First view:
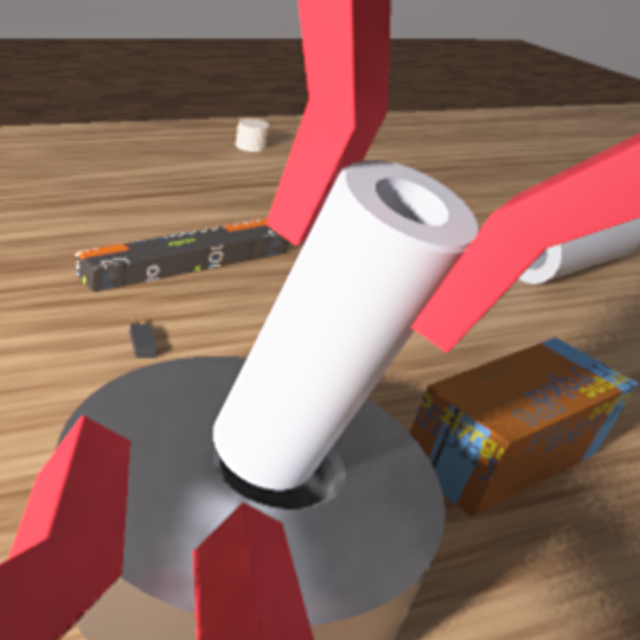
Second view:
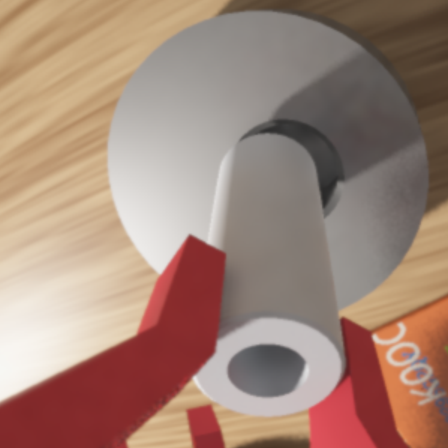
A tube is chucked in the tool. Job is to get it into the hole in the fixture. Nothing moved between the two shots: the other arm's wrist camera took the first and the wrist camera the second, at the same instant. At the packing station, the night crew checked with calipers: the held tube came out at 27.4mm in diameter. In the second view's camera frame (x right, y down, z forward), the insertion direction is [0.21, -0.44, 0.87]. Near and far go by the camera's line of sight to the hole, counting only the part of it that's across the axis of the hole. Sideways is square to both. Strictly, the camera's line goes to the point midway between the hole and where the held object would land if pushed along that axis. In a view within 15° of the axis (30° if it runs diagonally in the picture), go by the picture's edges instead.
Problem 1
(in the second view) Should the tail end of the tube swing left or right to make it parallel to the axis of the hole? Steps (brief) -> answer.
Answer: Tip at (267, 178)
50 mm back along its center line: (267, 293)
If it were straight, that would be at (215, 258)
The difference has a component of 62.7 px right
At about 4.97 px/mm, that's 62.7 / 4.97 = 12.6 mm
Its tail end leans asin(12.6 / 50) = 15° that way, so its tip points left
Answer: left

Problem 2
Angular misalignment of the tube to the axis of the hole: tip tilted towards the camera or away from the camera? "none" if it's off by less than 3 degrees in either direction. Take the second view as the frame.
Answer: none

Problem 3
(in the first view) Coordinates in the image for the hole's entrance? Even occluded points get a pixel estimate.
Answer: (278, 461)

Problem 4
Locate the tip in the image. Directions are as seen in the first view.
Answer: (265, 444)

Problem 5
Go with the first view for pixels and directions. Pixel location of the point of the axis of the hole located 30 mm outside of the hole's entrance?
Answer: (301, 365)

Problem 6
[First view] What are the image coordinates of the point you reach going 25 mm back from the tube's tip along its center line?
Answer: (305, 377)

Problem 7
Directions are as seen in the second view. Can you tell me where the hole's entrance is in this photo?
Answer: (285, 176)

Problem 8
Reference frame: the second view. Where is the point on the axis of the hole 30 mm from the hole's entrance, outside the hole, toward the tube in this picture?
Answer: (263, 216)

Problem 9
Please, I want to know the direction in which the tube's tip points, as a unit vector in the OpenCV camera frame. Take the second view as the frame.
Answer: [0.00, -0.59, 0.81]

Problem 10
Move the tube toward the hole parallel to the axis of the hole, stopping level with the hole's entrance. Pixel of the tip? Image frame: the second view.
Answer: (271, 173)

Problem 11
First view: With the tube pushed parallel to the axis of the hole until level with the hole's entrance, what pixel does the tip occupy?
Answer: (262, 458)

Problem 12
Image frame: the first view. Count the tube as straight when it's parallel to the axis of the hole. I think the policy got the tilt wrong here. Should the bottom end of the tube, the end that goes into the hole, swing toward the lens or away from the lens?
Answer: toward

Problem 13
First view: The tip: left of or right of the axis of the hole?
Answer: left
